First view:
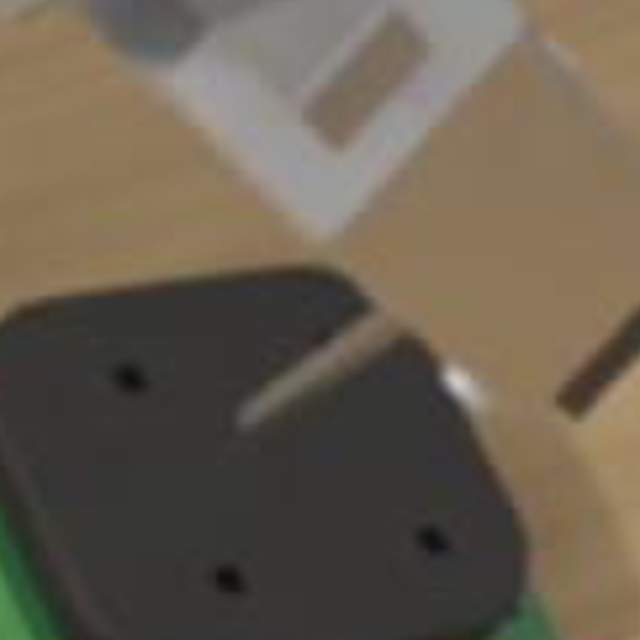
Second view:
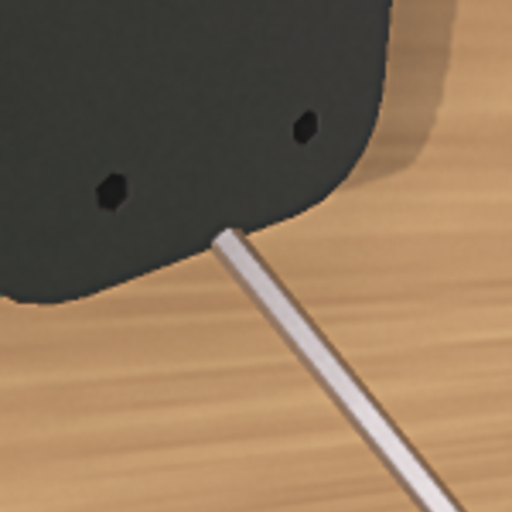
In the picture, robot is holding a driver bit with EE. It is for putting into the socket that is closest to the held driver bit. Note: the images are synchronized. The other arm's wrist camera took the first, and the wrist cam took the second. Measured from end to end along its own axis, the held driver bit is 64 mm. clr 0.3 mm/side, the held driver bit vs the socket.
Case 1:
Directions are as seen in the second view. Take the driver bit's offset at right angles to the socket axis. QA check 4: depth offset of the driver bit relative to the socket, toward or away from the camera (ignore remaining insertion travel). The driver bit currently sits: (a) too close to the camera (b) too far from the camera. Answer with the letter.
a
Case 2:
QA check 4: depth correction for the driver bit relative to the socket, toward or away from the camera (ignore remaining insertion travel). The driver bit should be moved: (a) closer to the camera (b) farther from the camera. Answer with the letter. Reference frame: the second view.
b
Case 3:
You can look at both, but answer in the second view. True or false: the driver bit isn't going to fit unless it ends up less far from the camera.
False
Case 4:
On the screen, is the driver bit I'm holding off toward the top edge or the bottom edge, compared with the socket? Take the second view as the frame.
top
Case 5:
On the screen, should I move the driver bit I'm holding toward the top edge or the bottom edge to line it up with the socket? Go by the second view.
bottom
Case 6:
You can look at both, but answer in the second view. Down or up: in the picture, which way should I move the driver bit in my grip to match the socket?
down
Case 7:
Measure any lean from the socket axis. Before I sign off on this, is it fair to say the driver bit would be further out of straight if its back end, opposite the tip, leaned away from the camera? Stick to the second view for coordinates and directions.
Yes
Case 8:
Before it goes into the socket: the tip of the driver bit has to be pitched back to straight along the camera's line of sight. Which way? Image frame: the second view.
Away from the lens
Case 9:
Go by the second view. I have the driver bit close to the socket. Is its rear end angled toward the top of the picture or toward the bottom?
Bottom
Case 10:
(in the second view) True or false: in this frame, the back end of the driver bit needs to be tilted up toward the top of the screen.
True
